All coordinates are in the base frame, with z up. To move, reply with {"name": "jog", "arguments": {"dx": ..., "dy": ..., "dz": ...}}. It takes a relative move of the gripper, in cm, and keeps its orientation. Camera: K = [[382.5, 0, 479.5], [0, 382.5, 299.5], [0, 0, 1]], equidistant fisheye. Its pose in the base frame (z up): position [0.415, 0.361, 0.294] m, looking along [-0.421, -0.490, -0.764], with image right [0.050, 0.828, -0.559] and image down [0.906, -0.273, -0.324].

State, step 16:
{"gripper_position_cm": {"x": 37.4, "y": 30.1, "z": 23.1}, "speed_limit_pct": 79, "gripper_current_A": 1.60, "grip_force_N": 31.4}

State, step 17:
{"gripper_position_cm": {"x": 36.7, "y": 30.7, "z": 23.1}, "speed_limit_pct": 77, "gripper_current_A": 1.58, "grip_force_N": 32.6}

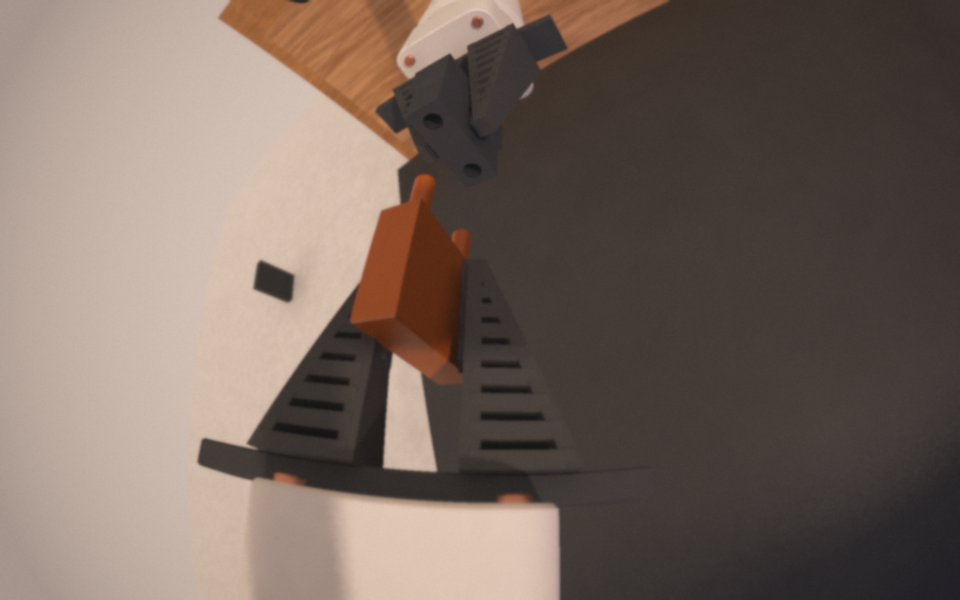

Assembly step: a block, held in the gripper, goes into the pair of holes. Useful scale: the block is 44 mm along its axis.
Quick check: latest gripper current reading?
1.58 A
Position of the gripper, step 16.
{"x": 37.4, "y": 30.1, "z": 23.1}
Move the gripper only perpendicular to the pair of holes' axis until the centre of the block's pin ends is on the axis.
{"name": "jog", "arguments": {"dx": 0.0, "dy": 0.2, "dz": 0.3}}
